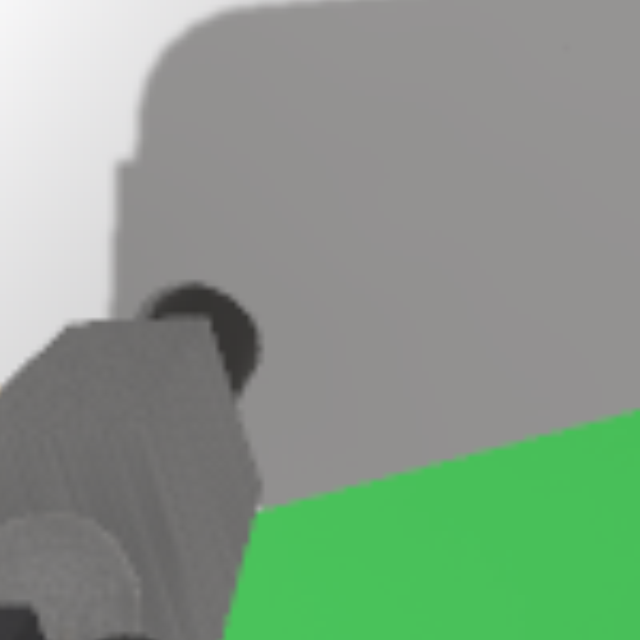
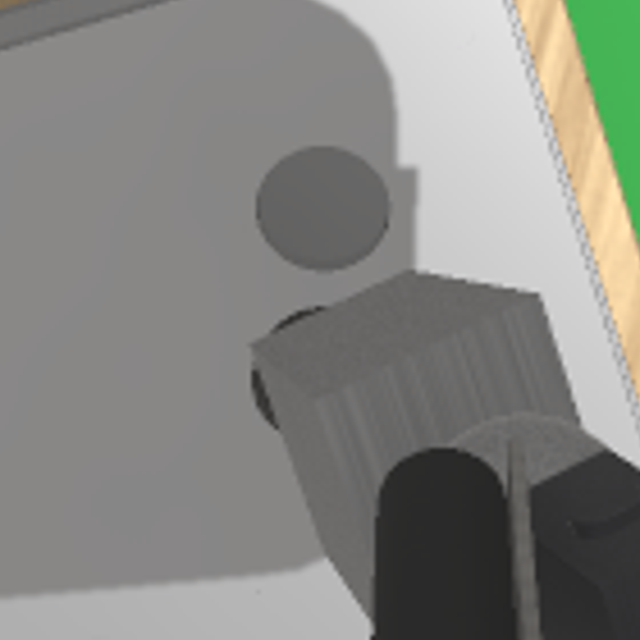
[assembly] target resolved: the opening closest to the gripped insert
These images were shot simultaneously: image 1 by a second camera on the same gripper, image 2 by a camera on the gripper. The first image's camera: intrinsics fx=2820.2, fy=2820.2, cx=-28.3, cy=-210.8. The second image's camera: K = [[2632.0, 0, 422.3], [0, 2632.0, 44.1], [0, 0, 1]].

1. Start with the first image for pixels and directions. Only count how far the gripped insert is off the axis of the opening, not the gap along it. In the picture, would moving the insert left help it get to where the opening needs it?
Yes
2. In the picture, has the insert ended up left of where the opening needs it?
No
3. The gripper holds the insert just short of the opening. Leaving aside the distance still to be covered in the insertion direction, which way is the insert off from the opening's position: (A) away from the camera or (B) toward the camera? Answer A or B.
B
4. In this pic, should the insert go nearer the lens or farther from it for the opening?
Farther
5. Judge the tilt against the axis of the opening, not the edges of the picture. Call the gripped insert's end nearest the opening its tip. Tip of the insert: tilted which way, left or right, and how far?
24° to the right
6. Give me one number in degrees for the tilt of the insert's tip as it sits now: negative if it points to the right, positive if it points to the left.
-24°
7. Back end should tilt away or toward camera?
toward
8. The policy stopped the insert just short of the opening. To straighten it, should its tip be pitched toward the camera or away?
Its tip should be pitched away from the camera.
